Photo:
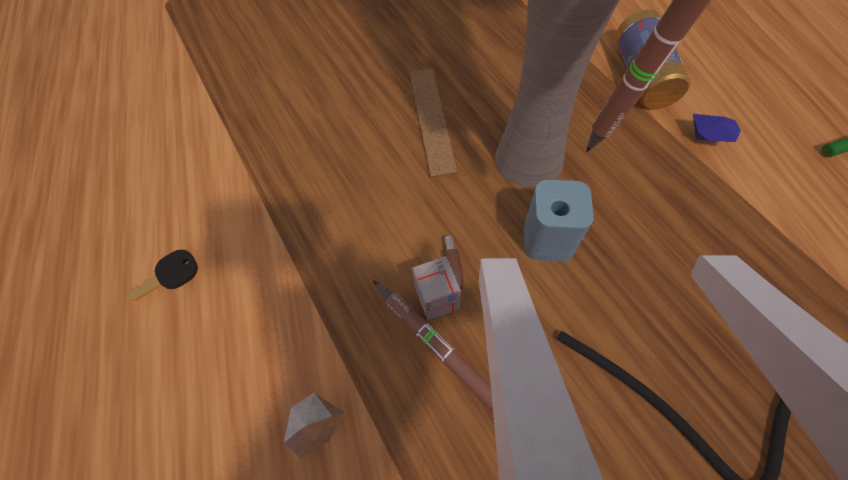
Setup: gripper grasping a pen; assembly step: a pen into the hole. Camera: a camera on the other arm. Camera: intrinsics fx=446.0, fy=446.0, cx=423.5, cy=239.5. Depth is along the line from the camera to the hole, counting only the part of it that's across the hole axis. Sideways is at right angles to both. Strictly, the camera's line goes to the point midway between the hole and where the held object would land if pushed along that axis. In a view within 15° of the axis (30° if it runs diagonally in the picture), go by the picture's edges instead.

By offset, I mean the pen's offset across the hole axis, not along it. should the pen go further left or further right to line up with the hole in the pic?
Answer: further left
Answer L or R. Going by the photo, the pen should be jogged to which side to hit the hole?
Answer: L
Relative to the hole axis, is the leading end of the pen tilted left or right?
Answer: left
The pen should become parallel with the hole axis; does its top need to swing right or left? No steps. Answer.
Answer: left
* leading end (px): (587,151)
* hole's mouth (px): (560,207)
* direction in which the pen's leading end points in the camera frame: [-0.08, 0.41, 0.91]
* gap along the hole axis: 48.4 mm
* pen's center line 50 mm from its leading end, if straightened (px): (627,60)
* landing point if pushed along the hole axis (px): (562,207)
